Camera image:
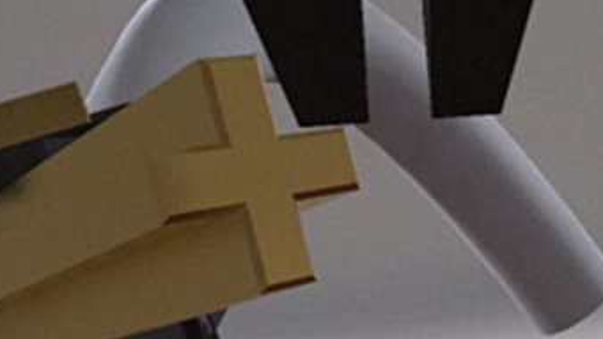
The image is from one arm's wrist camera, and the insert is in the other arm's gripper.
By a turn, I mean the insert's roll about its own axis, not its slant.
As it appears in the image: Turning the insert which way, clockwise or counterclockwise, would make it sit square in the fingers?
counterclockwise
